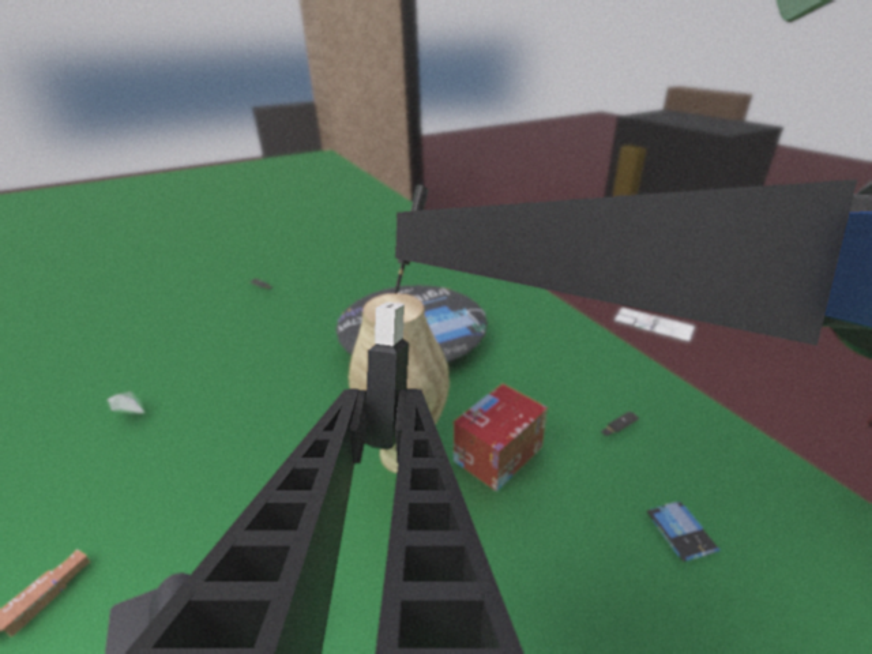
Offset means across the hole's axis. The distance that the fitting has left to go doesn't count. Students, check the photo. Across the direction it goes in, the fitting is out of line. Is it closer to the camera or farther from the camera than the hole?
Farther
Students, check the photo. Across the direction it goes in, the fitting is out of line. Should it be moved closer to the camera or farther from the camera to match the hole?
Closer
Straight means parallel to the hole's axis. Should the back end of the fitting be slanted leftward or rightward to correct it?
It should be slanted leftward.
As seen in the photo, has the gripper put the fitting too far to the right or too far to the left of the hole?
It has put it too far to the right.
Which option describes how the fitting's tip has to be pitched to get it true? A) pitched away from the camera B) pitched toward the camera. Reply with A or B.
A
